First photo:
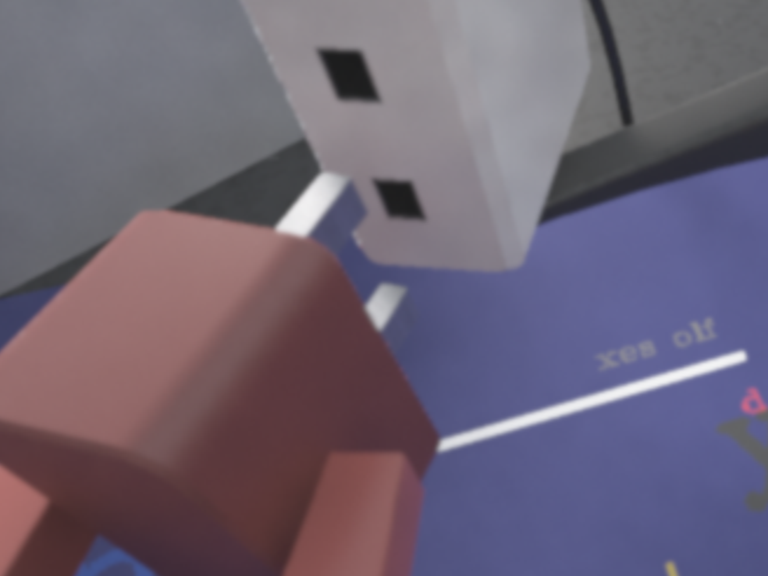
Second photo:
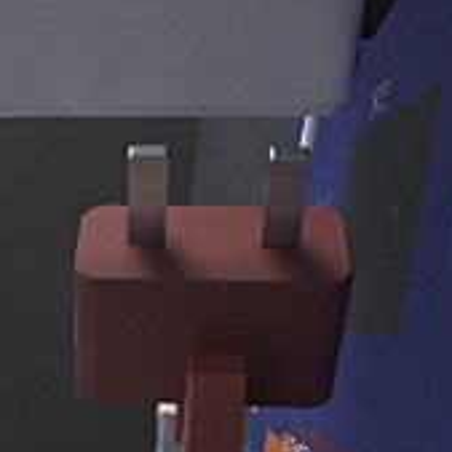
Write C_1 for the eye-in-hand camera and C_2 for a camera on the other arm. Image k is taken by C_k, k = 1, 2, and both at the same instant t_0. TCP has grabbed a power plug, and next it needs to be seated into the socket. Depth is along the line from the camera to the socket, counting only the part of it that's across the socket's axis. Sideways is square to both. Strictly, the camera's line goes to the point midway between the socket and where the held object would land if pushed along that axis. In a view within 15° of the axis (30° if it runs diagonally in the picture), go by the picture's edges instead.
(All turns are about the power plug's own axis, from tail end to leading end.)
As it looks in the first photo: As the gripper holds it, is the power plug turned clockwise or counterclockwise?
counterclockwise
